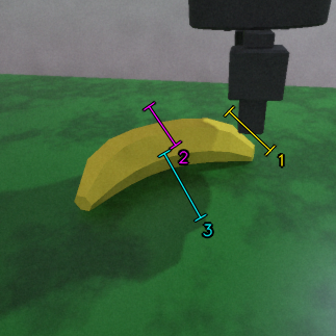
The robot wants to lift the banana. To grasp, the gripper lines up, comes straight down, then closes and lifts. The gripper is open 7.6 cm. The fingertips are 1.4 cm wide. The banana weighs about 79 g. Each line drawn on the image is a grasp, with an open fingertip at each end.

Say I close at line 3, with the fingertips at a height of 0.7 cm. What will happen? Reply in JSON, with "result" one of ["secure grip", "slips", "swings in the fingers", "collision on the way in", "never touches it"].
{"result": "collision on the way in"}
